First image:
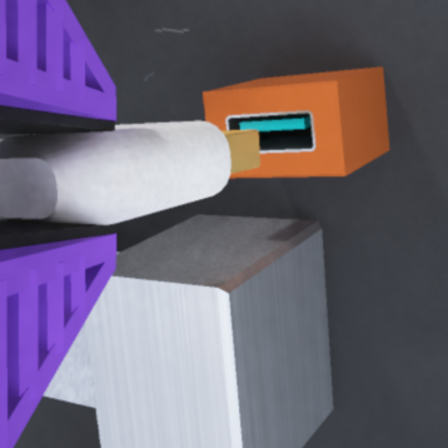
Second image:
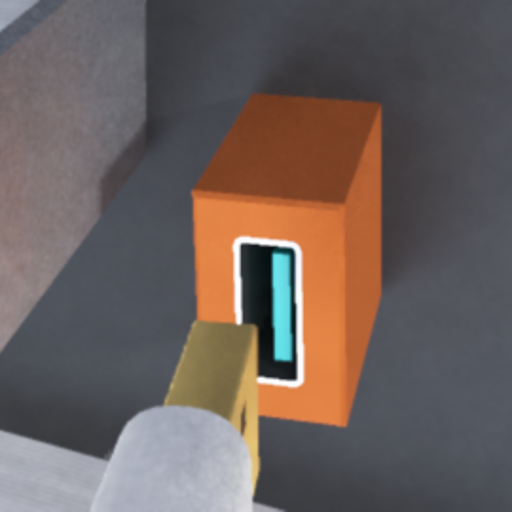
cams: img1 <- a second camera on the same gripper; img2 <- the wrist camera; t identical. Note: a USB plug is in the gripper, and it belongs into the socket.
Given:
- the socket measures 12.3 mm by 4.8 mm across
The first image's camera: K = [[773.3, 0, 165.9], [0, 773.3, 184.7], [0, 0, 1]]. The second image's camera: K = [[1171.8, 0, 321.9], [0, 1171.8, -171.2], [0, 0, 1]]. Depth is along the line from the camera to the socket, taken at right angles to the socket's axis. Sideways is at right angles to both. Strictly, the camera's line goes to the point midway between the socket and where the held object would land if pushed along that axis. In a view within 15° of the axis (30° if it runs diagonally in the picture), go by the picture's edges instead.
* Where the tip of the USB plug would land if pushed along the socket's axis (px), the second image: (268, 296)
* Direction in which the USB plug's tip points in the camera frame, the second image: [0.12, -0.20, 0.97]
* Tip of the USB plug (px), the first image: (216, 149)
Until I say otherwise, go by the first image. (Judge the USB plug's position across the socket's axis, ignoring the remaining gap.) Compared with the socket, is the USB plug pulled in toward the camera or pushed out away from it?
Pushed out
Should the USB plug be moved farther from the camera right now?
No
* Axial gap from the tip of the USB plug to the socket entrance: 12 mm
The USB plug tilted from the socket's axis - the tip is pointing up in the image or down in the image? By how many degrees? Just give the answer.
Down, 5 degrees
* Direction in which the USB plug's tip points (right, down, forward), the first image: [0.55, -0.13, 0.82]
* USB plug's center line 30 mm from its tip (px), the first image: (53, 179)
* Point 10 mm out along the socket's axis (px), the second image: (235, 394)
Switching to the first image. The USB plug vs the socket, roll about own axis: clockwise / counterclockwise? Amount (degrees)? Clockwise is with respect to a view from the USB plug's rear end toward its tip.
Clockwise, 1 degree
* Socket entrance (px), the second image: (268, 312)
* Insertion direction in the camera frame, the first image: [0.54, -0.22, 0.81]
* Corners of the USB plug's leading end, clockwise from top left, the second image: (194, 317), (257, 322), (259, 471), (197, 466)
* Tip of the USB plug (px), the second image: (226, 395)
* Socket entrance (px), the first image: (269, 132)
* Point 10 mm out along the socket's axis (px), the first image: (234, 145)
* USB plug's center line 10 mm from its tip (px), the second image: (195, 503)
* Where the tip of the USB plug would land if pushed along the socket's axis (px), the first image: (260, 133)
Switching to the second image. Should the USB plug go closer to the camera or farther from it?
Farther
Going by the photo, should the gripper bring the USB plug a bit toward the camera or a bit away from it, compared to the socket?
A bit away from the camera, 1 mm.
